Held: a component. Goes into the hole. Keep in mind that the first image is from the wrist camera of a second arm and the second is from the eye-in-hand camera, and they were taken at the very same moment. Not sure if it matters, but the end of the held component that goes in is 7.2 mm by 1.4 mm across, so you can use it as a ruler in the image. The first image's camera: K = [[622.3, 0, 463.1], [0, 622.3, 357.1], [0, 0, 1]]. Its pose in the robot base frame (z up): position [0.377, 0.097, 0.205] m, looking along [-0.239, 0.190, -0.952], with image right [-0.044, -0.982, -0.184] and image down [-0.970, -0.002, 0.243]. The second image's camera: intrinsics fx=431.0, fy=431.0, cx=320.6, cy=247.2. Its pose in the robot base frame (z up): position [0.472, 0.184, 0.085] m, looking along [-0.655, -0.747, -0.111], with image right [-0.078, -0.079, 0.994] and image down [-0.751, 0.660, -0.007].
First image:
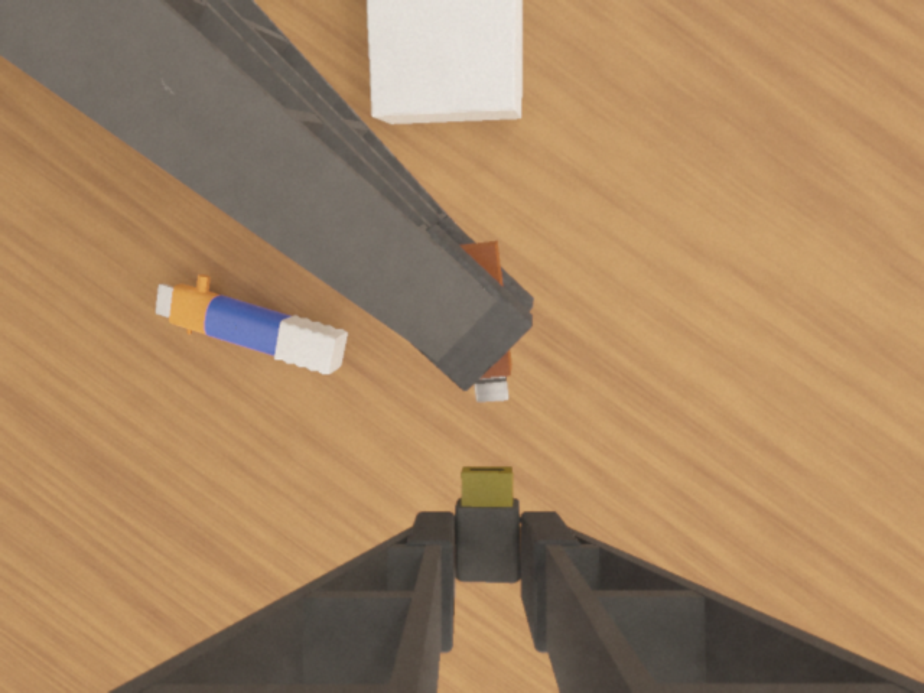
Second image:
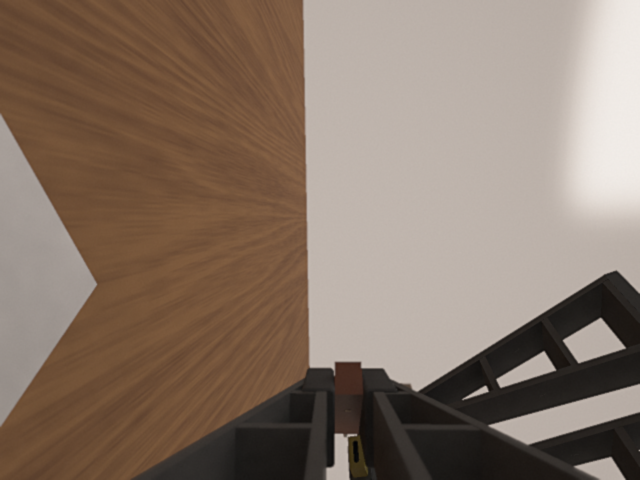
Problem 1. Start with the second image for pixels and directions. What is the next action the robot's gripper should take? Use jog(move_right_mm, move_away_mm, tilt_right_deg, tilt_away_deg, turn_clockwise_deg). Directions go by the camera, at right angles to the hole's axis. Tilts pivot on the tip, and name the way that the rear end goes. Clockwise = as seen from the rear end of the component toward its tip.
jog(0.3, -1.5, -10, 9, -2)
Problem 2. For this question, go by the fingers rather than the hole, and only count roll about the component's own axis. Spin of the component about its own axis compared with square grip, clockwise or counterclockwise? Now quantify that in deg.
0°
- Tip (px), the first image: (492, 400)
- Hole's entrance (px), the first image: (487, 469)
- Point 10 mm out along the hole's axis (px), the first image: (486, 424)
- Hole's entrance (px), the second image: (355, 451)
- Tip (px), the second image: (345, 426)
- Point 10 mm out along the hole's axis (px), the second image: (350, 437)
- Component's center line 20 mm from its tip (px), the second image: (346, 399)
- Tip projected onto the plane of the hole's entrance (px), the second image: (353, 447)
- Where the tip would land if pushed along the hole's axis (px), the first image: (493, 468)
